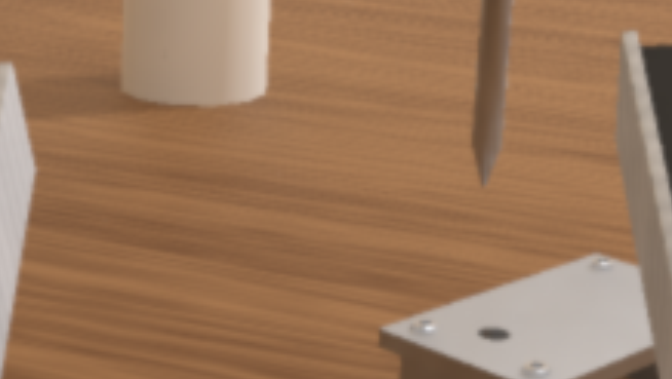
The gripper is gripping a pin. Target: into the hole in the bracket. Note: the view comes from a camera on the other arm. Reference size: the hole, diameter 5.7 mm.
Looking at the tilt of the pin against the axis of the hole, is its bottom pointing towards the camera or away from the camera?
away
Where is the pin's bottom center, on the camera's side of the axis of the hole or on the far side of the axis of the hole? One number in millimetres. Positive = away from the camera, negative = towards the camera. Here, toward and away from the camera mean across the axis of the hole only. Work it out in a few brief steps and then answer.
Bottom at (483, 185), hole at (494, 334)
Gap along the axis ≈ 26.1 mm
Pushed straight in, it lands at (475, 333)
Its miss has a component of 0.6 px towards the camera
Scale that way ≈ 2.14 px/mm
Offset = 0.6 / 2.14 = 0.3 mm
Answer: -0.3
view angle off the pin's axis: 63°
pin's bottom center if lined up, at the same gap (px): (503, 186)
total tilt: 10°
